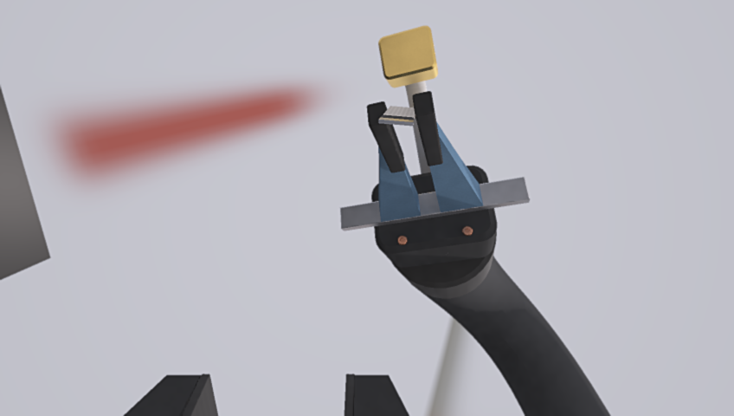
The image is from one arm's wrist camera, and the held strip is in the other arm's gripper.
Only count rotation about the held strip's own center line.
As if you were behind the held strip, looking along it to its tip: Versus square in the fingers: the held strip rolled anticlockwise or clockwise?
anticlockwise
